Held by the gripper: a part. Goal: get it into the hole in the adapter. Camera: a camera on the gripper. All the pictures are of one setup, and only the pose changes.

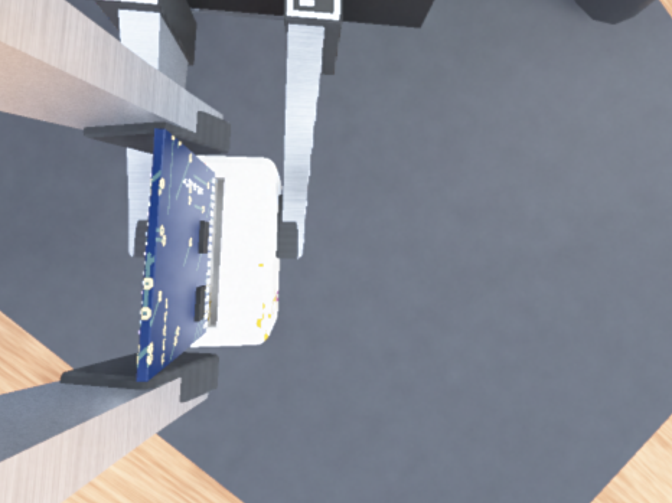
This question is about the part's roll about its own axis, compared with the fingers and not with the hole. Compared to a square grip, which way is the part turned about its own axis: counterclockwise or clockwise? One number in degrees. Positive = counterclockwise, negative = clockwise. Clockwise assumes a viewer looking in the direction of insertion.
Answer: 0
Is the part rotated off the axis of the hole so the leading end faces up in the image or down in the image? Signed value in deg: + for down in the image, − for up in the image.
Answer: 0
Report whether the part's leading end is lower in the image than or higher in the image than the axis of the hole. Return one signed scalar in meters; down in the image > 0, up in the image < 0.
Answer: 0.0000
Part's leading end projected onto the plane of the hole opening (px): [215, 250]
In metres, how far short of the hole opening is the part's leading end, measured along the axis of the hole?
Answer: Unclear when looking along the axis: probably 0.0020 to 0.0170 m. A look from the side would help.

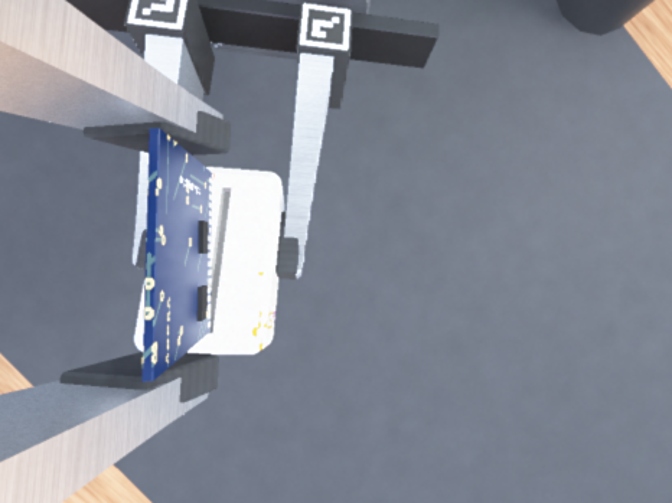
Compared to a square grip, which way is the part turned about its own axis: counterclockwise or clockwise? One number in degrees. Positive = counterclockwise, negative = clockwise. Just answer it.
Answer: +2
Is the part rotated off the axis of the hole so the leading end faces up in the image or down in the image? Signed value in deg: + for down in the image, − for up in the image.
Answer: -8
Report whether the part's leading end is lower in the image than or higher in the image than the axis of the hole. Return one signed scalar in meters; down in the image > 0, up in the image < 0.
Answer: 0.0000
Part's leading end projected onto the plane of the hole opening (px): [217, 257]
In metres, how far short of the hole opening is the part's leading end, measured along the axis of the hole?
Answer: Unclear when looking along the axis: probably 0.0050 to 0.0200 m. A look from the side would help.

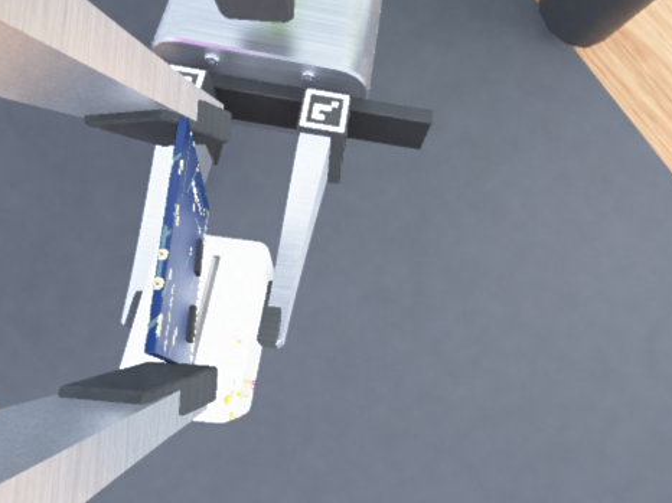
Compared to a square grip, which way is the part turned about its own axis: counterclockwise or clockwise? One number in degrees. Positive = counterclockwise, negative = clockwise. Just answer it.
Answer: -1
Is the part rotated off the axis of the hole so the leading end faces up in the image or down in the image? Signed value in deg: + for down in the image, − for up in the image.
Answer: 0
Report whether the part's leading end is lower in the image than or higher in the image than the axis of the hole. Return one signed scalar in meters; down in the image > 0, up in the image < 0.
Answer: -0.0061
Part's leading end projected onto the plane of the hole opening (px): [216, 300]
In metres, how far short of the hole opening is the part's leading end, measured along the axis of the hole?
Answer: Unclear when looking along the axis: probably 0.0170 to 0.0340 m. A look from the side would help.

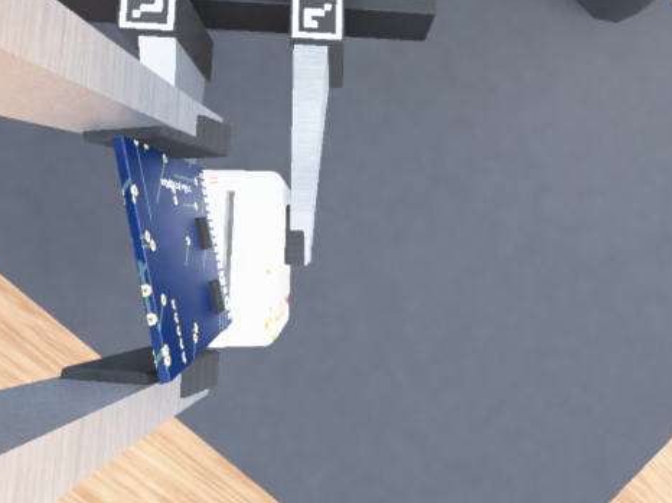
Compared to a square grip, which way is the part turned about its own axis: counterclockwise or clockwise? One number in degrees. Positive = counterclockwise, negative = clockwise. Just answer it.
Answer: +13
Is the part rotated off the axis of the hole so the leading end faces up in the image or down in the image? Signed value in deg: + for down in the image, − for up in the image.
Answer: -3
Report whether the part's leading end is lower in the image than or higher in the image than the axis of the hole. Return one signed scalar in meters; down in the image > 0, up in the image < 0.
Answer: -0.0038
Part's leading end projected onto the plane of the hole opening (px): [232, 245]
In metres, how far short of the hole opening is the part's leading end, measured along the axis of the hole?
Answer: Unclear when looking along the axis: probably 0.0120 to 0.0280 m. A look from the side would help.

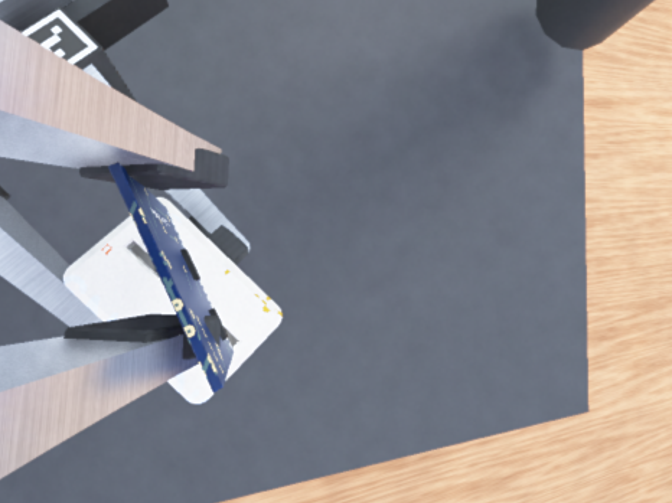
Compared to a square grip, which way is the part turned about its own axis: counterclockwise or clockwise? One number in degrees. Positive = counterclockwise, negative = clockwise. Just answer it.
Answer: +27
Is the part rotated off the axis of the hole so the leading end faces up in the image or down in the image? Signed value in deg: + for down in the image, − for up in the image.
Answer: 0
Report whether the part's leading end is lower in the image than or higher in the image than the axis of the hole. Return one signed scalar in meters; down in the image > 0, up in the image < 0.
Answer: -0.0034
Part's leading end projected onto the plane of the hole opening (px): [203, 281]
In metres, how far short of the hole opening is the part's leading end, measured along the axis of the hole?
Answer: Unclear when looking along the axis: probably 0.0090 to 0.0250 m. A look from the side would help.
